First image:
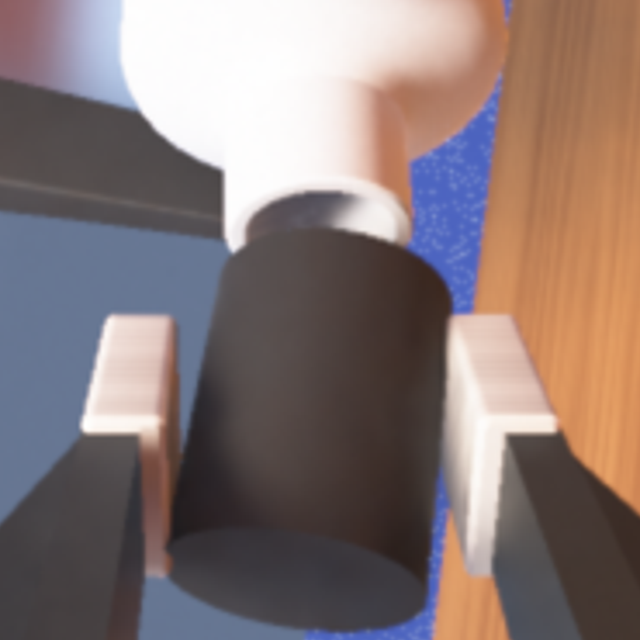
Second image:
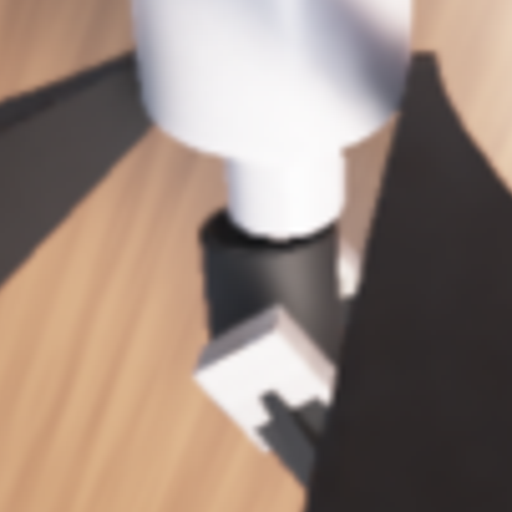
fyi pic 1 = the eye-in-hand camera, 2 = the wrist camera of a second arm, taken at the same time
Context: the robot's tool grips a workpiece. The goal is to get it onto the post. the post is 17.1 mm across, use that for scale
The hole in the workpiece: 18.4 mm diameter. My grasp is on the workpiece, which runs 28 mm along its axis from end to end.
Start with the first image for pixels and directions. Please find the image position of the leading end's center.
(335, 296)
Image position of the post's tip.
(319, 235)
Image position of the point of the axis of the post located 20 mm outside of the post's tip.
(326, 434)
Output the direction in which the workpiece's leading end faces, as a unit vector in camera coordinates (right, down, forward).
[0.16, -0.83, 0.53]
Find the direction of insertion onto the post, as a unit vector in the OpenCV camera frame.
[0.00, -0.86, 0.50]
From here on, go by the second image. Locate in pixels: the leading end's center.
(268, 222)
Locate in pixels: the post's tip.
(286, 203)
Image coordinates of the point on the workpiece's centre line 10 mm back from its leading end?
(272, 280)
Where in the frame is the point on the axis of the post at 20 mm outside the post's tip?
(292, 308)
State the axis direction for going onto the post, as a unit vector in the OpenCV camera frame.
[0.01, -0.91, -0.42]
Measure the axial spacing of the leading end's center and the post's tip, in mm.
4.6 mm
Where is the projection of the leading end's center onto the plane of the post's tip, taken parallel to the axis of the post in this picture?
(266, 197)
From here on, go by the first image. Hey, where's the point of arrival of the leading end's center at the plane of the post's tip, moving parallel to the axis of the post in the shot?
(333, 254)
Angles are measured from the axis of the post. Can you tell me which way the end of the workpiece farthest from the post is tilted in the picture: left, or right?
Left
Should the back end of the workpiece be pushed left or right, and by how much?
Right, 9°
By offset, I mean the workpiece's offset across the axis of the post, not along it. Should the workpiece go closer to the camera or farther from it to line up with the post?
Closer
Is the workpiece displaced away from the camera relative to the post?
Yes
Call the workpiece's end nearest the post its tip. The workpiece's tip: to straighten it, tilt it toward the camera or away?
Toward, by 3°.
